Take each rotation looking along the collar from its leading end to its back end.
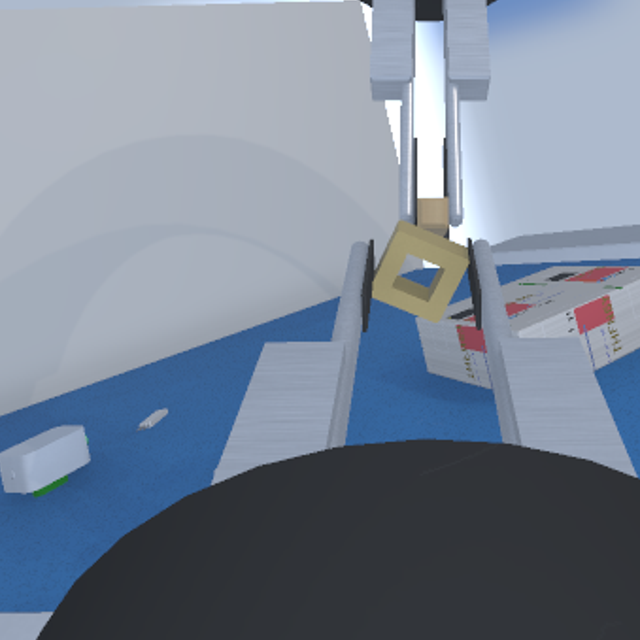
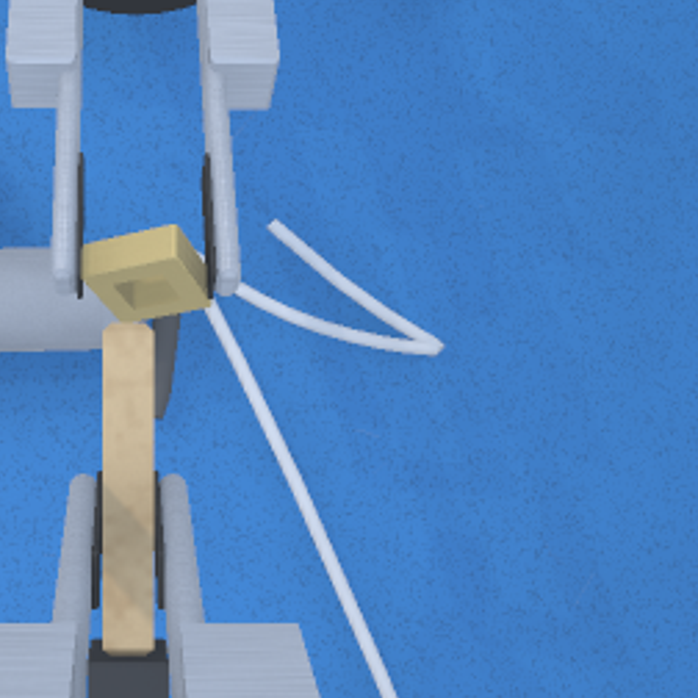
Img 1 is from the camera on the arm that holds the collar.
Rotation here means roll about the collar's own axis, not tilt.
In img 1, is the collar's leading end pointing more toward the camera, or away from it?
away
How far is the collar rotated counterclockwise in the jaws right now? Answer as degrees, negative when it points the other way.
25
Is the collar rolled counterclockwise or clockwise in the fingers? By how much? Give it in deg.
25° counterclockwise
